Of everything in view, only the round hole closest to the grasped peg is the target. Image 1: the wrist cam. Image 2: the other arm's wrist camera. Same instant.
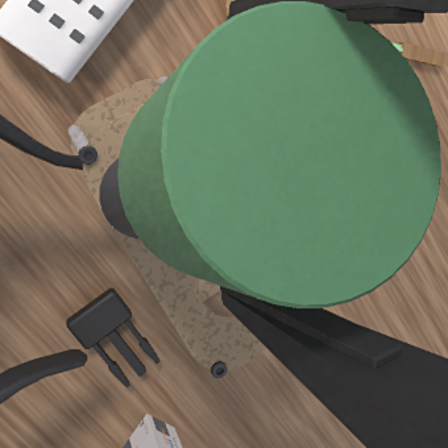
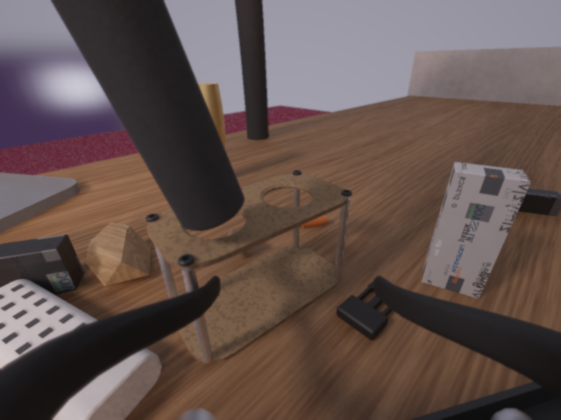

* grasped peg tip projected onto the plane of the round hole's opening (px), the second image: [218, 235]
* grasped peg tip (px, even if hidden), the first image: [144, 193]
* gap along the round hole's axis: 12 mm
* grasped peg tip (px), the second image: [214, 213]

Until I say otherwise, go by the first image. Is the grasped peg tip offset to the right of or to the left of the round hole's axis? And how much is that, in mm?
14 mm left

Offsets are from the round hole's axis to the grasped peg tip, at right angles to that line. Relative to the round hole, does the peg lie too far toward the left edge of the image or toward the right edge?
It lies too far toward the left edge.
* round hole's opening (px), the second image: [216, 220]
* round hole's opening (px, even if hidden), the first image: [179, 180]
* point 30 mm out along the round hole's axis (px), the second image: [207, 161]
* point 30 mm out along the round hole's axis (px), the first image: [202, 200]
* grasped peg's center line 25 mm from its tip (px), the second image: [188, 160]
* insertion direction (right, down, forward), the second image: [0.01, 0.88, 0.48]

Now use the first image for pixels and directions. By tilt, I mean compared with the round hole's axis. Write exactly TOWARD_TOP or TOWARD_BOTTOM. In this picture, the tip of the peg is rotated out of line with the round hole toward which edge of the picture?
TOWARD_BOTTOM

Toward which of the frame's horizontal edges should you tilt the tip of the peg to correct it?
Toward the top edge
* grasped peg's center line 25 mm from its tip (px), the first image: [159, 190]

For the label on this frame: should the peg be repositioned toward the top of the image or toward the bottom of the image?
Top
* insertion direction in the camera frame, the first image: [-0.39, -0.13, 0.91]
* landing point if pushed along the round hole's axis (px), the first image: [138, 186]
